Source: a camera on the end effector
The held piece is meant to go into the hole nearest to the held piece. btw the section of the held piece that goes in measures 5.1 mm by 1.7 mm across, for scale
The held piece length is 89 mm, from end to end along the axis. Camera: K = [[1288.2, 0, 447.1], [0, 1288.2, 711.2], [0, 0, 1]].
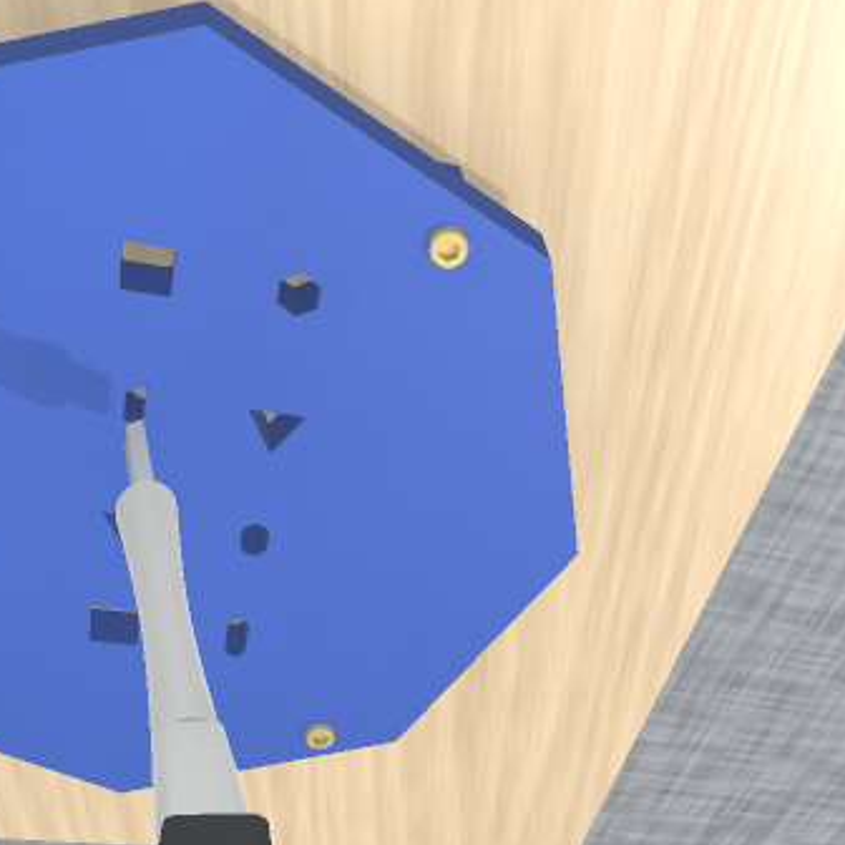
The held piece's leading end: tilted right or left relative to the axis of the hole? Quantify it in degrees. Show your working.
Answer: Leading end at (133, 436)
30 mm back along its center line: (167, 634)
If it were straight, that would be at (118, 622)
The difference has a component of 50.8 px right
At about 10.86 px/mm, that's 50.8 / 10.86 = 4.7 mm
Its back end leans asin(4.7 / 30) = 9° that way, so its leading end points left
Answer: left, 9 degrees
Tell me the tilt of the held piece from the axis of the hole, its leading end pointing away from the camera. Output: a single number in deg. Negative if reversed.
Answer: -3
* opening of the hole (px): (134, 407)
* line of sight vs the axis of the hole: 34 degrees
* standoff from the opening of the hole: 5.7 mm
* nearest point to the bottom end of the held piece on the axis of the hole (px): (132, 436)
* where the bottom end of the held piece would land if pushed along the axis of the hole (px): (135, 407)
